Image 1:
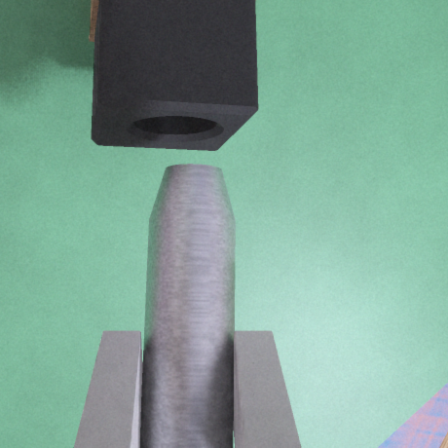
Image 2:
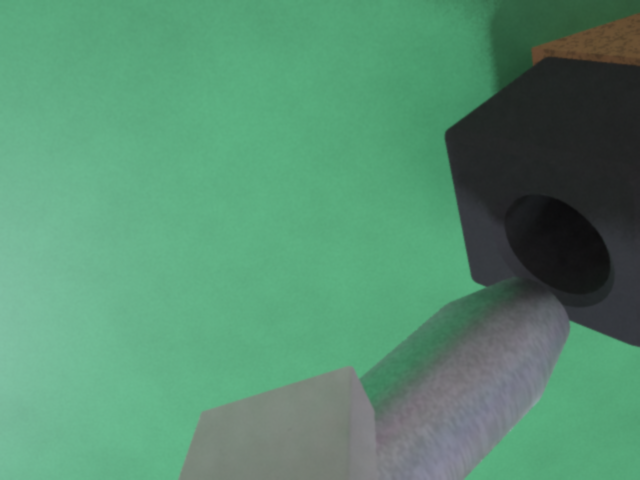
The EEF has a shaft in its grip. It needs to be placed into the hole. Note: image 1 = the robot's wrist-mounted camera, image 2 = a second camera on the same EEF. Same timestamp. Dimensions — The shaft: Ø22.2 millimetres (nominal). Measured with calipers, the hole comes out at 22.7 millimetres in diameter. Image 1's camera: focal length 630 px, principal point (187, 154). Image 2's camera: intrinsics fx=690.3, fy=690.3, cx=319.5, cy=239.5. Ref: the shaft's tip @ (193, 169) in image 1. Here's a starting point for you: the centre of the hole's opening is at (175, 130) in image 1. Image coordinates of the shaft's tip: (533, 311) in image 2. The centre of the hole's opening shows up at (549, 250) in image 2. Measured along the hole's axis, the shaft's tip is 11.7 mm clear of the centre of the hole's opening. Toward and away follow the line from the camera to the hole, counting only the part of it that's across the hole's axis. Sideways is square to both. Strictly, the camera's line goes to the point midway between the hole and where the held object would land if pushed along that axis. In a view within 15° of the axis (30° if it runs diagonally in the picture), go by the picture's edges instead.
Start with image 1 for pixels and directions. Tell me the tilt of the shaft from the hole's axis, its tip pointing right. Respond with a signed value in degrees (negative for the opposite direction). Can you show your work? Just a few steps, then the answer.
Tip at (193, 169)
50 mm back along its center line: (188, 371)
If it were straight, that would be at (194, 371)
The difference has a component of 5.9 px left
At about 4.12 px/mm, that's 5.9 / 4.12 = 1.4 mm
Its tail end leans asin(1.4 / 50) = 2° that way, so its tip points right
So: 2

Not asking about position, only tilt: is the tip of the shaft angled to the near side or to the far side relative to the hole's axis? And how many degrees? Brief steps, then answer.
If it were straight, the shaft would be seen about 78° from end-on
It's seen about 78° from end-on
Its tail end leans 78 - 78 = 0°
So: 0 degrees

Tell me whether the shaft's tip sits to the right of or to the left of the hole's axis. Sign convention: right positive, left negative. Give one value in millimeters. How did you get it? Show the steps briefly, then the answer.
Tip at (193, 169), hole at (175, 130)
Gap along the axis ≈ 11.7 mm
Pushed straight in, it lands at (193, 126)
Its miss has a component of 18.5 px right
Scale that way ≈ 3.74 px/mm
Offset = 18.5 / 3.74 = 4.9 mm
So: 4.9

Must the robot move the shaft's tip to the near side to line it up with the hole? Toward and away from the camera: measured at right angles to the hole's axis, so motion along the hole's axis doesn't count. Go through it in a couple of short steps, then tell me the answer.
Image 1: tip at (193, 169), hole at (175, 130)
Image 2: tip at (533, 311), hole at (549, 250)
Let g be the gap along the axis, d the offset away from image 1's camera, and s the offset to the right in image 1
s ≈ 4.9 mm
In image 1 it looks 10.4 mm out along the axis: 0.96 g + 0.27 d = 10.4
In image 2 it looks 5.8 mm across the axis (down is positive): -0.67 d + 0.75 s = 5.8
Solving: g = 11.7 mm, d = -3.2 mm
So: No
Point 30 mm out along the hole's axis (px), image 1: (174, 241)
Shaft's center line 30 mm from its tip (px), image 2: (423, 415)
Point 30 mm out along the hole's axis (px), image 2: (447, 347)
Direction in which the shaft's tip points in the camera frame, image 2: [0.73, -0.52, 0.44]
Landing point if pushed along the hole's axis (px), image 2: (569, 274)

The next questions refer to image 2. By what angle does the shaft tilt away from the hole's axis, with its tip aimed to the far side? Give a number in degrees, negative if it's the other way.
1
